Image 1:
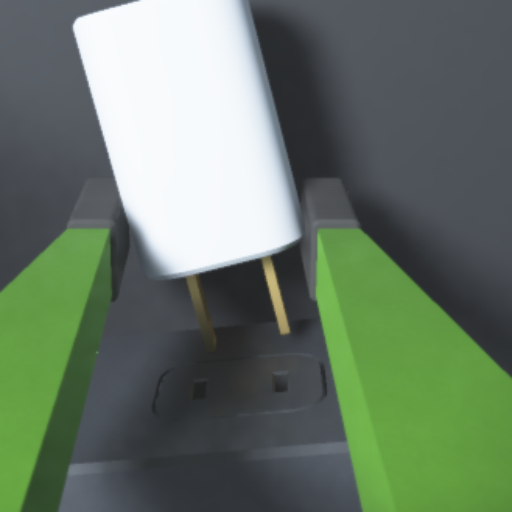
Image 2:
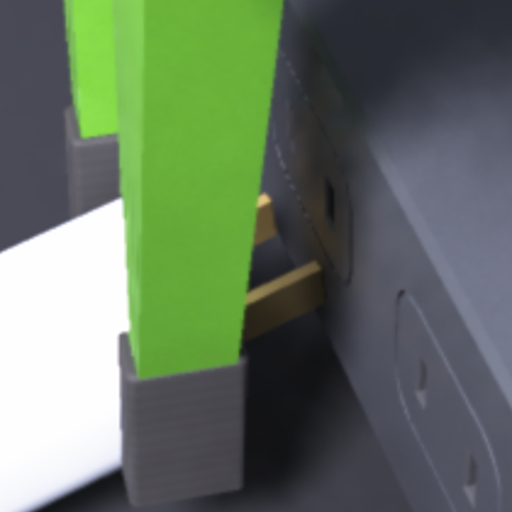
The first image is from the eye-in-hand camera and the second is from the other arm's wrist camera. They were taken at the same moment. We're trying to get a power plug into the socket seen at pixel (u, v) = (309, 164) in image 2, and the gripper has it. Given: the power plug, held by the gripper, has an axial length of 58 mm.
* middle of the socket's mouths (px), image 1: (240, 385)
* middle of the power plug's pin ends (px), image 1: (248, 338)
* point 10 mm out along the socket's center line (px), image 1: (232, 324)
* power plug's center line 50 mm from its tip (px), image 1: (170, 48)
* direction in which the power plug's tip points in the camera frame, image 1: [0.25, 0.95, 0.16]
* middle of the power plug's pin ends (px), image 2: (297, 246)
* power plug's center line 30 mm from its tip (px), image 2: (74, 352)
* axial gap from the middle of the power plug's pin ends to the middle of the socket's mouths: 1.3 mm
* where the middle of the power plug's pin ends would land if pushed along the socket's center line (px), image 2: (307, 243)
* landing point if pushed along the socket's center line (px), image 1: (249, 345)

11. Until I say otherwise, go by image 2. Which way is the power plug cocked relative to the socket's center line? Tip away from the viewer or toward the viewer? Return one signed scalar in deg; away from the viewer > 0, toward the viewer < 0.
2.3

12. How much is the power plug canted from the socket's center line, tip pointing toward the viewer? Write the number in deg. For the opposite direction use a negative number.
-2.3

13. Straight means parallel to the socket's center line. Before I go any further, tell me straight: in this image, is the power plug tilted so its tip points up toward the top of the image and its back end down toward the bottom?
Yes

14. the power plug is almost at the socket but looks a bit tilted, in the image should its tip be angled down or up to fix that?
its tip should be angled down.

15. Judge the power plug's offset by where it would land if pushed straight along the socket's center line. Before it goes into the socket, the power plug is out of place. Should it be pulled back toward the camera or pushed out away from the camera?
Pulled back

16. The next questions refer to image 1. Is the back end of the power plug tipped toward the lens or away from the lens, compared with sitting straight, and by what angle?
Away from the lens, 4.3°

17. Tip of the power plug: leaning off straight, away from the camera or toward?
Toward

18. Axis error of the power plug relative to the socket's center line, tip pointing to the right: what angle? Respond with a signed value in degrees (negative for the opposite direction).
7.8

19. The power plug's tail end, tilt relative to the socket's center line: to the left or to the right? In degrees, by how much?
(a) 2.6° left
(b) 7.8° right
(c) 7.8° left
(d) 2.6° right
c
